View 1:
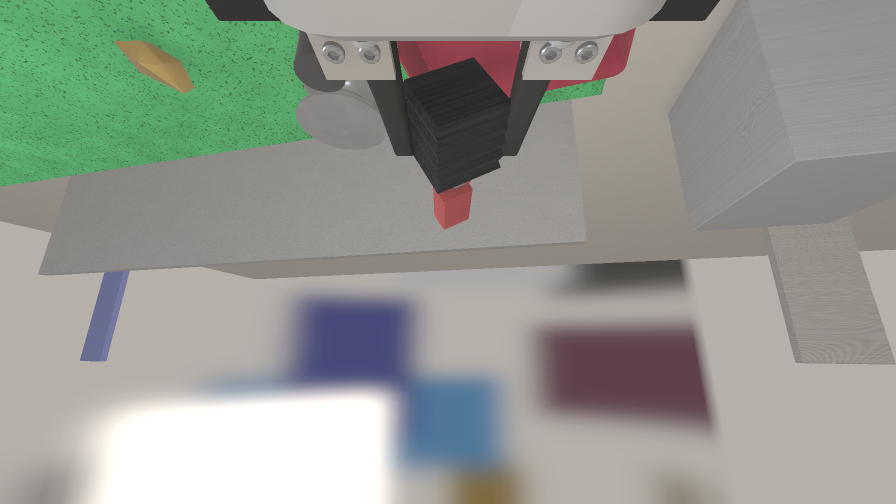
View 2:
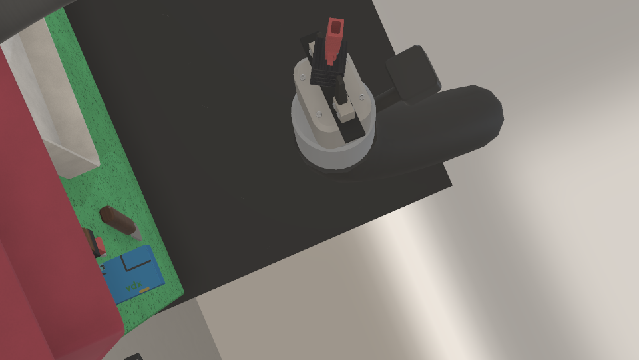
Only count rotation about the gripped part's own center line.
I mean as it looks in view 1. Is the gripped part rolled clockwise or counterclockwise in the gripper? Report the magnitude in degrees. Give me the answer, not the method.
28° counterclockwise

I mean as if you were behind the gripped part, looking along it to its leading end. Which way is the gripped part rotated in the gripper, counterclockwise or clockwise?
counterclockwise

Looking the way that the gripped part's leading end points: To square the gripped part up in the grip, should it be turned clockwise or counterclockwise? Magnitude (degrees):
28° clockwise

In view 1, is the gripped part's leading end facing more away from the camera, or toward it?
away

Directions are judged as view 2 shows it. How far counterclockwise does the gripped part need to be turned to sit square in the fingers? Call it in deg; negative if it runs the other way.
28
